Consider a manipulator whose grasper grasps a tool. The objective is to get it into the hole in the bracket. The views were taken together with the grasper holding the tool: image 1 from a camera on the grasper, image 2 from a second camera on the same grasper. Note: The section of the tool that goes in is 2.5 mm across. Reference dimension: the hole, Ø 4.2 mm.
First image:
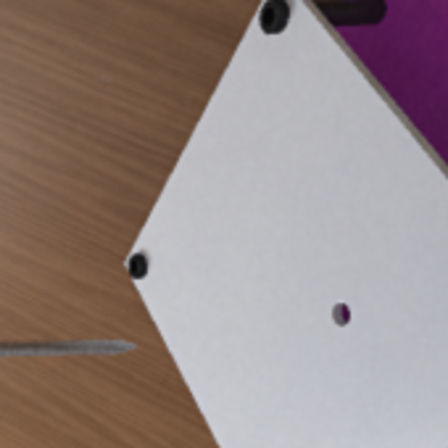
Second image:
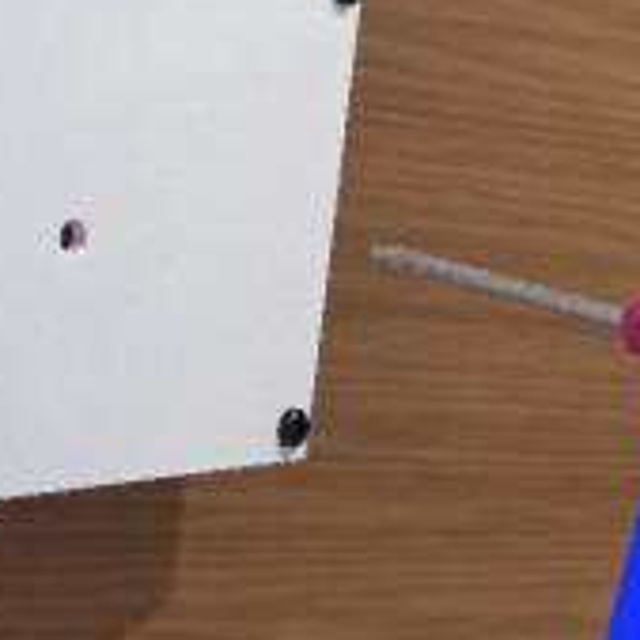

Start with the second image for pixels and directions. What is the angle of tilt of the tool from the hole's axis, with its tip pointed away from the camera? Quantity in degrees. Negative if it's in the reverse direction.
-3
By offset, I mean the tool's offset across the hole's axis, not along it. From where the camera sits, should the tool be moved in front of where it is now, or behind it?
in front
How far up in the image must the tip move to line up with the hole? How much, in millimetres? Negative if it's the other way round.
-3.4
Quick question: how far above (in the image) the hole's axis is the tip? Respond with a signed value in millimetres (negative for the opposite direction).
+3.4
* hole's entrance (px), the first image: (341, 314)
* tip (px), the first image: (136, 346)
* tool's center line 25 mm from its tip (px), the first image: (7, 349)
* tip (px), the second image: (368, 250)
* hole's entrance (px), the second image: (73, 237)
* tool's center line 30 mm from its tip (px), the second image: (607, 315)
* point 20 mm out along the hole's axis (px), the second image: (212, 257)
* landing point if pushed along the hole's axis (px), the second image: (88, 212)
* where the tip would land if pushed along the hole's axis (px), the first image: (325, 316)
